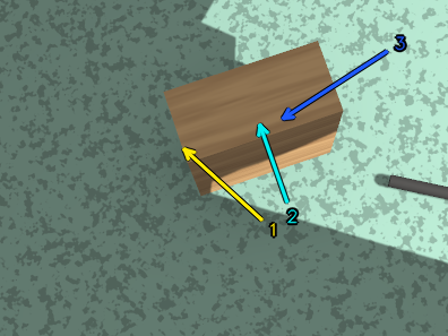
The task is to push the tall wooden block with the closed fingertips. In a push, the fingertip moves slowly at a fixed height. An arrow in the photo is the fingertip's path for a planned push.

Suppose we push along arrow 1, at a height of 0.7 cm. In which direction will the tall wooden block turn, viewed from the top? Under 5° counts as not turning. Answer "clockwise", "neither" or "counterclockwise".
clockwise
